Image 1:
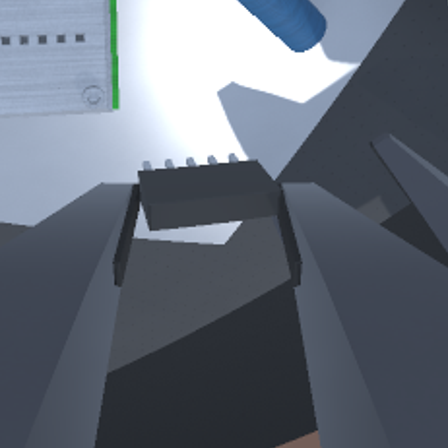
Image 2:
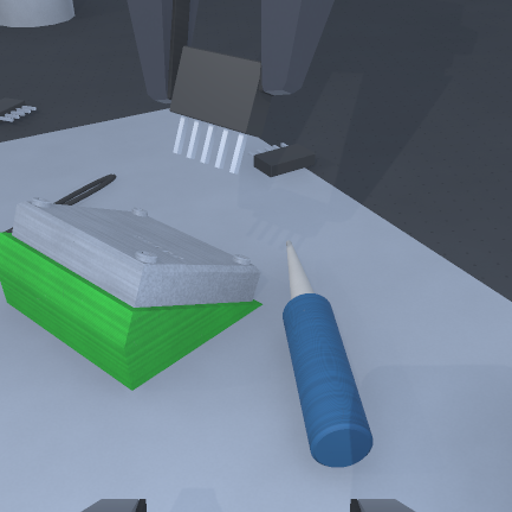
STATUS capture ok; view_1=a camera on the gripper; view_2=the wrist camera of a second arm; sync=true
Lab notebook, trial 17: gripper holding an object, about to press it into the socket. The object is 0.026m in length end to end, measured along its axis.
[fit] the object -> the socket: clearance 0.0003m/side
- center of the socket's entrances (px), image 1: (42, 39)
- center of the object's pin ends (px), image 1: (189, 160)
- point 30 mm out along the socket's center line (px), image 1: (38, 66)
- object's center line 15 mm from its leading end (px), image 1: (204, 188)
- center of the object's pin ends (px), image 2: (204, 162)
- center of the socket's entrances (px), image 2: (157, 246)
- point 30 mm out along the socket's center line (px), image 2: (179, 154)
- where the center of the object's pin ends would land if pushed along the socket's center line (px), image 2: (174, 284)
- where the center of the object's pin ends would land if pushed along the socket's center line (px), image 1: (164, 116)
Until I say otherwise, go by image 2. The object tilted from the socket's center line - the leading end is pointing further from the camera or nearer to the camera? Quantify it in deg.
1 deg nearer
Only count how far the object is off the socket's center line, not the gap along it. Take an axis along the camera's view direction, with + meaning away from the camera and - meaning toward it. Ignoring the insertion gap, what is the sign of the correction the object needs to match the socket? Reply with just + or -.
+
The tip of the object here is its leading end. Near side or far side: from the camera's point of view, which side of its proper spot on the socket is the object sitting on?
Near side
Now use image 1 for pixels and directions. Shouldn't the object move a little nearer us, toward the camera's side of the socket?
Yes
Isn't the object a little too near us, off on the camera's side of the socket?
No
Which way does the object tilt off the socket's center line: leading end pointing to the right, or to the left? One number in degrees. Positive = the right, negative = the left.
+1
